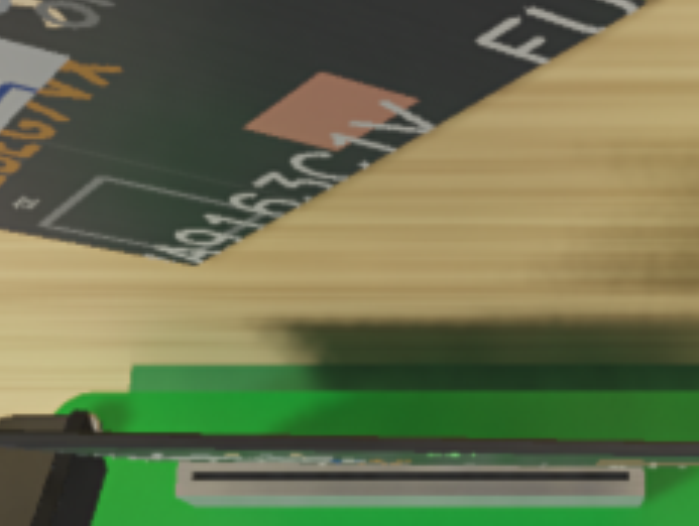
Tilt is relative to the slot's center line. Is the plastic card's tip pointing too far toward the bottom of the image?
No
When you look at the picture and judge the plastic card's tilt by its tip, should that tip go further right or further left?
The tip should go further right.
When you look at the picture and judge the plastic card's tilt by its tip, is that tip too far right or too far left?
The tip is too far left.
